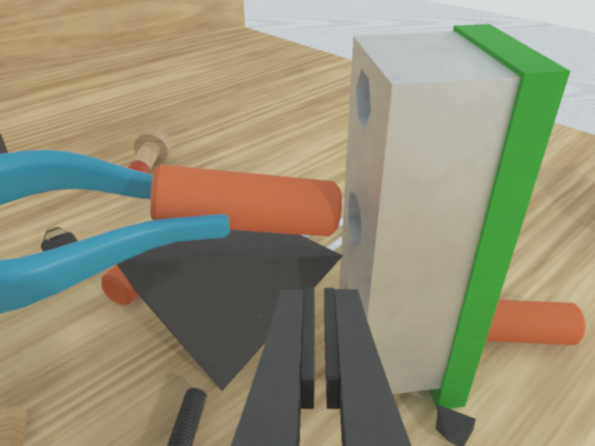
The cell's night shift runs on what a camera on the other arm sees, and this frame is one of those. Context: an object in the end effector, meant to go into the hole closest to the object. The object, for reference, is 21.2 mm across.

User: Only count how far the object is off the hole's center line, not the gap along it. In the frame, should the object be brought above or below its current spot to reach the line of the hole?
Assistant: Below
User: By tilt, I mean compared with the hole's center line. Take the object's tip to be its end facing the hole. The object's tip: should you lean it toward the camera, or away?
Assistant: toward
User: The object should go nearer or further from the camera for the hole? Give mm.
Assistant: Further, 3.4 mm.
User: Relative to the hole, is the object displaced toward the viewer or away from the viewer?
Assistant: Toward the viewer
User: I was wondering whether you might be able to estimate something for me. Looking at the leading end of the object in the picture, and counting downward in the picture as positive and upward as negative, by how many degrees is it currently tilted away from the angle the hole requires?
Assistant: +9°
